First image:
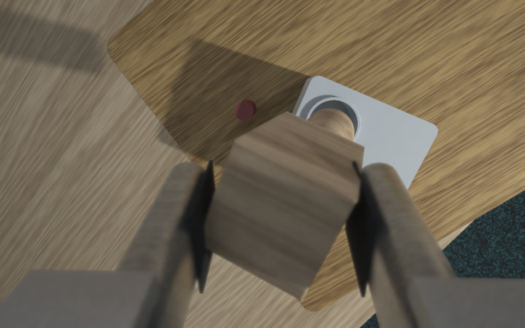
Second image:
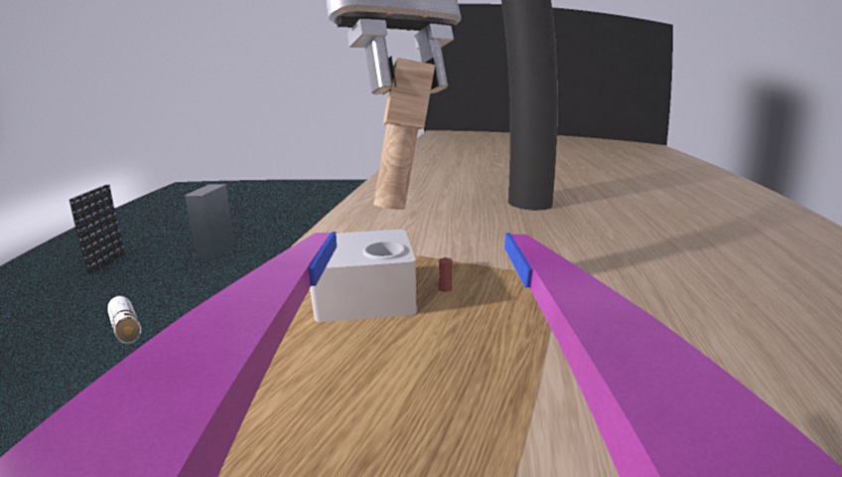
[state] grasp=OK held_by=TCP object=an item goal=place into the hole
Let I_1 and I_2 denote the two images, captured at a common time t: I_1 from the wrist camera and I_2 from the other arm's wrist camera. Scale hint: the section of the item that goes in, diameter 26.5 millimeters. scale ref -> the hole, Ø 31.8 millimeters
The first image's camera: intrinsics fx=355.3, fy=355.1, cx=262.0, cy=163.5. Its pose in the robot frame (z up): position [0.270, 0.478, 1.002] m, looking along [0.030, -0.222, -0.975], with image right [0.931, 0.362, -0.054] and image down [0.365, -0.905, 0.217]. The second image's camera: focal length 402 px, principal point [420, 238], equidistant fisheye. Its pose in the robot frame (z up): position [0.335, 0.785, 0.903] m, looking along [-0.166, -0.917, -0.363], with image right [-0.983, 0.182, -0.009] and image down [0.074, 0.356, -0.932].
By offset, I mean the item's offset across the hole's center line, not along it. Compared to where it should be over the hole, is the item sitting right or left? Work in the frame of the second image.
right

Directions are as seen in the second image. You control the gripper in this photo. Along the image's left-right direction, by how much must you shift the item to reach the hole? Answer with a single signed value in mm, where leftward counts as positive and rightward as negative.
+6.1 mm

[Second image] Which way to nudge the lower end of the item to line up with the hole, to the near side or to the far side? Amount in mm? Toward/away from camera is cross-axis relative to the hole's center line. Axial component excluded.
3.2 mm to the near side

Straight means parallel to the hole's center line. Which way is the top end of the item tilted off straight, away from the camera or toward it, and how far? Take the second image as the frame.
Away from the camera, 9.1 degrees

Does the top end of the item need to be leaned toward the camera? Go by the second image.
Yes

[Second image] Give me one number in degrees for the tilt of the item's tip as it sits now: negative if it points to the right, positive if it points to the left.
+11.0°

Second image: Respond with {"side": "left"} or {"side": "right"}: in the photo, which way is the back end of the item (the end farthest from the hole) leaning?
{"side": "right"}
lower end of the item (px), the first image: [329, 132]
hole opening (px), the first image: [332, 124]
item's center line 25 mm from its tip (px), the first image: [323, 141]
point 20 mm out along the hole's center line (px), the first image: [337, 128]
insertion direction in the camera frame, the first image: [0.05, -0.22, 0.97]
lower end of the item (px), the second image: [389, 206]
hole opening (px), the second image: [383, 248]
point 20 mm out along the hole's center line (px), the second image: [382, 226]
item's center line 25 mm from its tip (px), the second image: [394, 177]
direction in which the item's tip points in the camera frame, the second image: [-0.17, 0.97, 0.19]
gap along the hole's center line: 36.6 mm
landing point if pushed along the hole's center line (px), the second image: [390, 247]
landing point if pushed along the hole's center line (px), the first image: [322, 125]

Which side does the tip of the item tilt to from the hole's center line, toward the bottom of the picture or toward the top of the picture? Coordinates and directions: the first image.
up

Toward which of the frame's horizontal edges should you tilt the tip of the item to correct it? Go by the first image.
Toward the bottom edge
